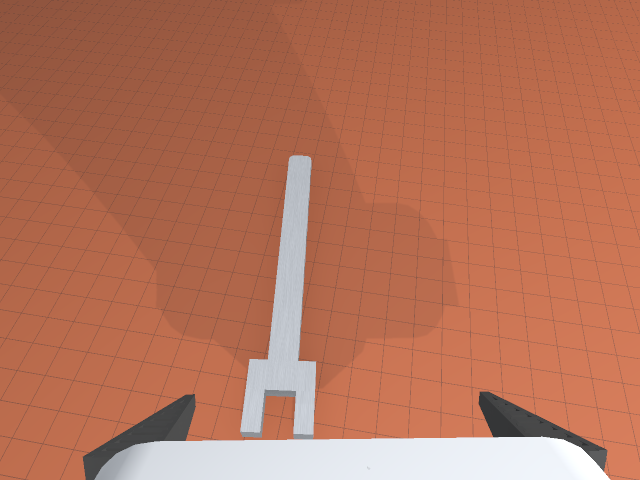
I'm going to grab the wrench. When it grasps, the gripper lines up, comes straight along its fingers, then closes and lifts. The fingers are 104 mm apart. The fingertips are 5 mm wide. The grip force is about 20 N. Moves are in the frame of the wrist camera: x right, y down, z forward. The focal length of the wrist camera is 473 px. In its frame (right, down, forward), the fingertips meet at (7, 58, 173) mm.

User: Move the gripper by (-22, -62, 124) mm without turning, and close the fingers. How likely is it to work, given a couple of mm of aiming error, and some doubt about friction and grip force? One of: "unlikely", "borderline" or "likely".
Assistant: likely

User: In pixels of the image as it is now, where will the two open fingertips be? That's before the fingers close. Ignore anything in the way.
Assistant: (213, 234) and (378, 234)

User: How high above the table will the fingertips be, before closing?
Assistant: 8 mm
